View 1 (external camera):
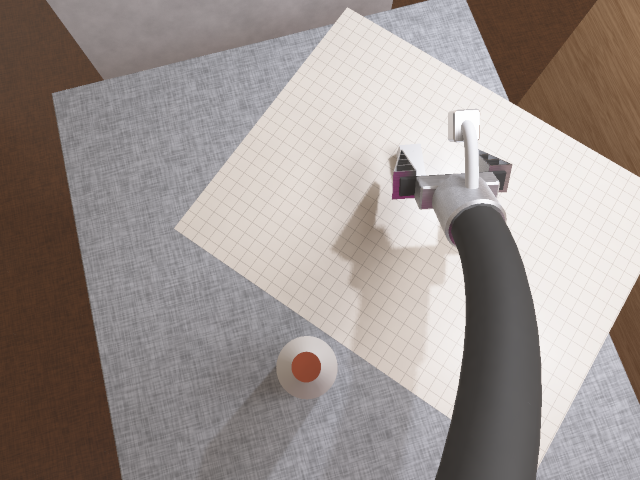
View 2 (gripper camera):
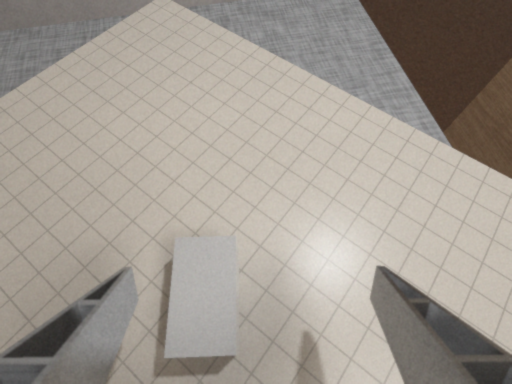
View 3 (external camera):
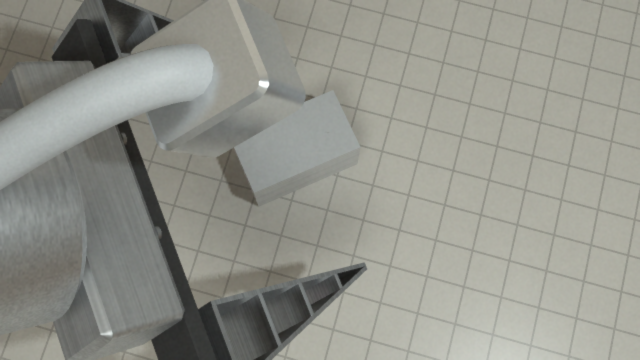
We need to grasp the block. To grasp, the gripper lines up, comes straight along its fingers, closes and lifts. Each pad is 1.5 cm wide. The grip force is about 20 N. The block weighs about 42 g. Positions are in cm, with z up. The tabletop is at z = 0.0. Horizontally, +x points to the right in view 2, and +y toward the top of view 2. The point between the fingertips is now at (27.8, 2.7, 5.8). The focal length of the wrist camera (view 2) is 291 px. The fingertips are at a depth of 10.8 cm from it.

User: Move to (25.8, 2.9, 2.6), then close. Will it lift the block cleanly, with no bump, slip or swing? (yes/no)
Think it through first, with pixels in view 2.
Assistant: Open fingertips: (118, 291) and (305, 290)
Their height above the table: 2.6 cm
Way in: clear.
The fingers overlap it by 1.3 cm from their tips.
Width at the pads: 3.0 cm
Once gripped, the pads press on it head-on.
Weight: about 42 g
Center of mass: (207, 295)
The pads can hold that.
Answer: yes
